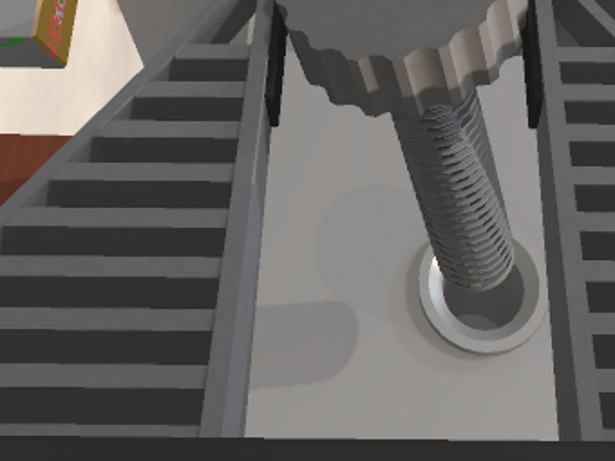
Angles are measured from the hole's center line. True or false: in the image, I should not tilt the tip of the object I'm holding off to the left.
False

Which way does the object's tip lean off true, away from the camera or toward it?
Toward

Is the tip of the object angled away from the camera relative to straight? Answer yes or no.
no

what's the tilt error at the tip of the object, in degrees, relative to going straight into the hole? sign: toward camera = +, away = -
+8°

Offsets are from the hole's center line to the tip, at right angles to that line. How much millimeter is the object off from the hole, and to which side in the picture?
1.5 mm to the left

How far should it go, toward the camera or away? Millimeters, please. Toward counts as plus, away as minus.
-2.3 mm

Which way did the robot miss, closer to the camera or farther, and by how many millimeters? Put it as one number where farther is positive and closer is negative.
-2.3 mm
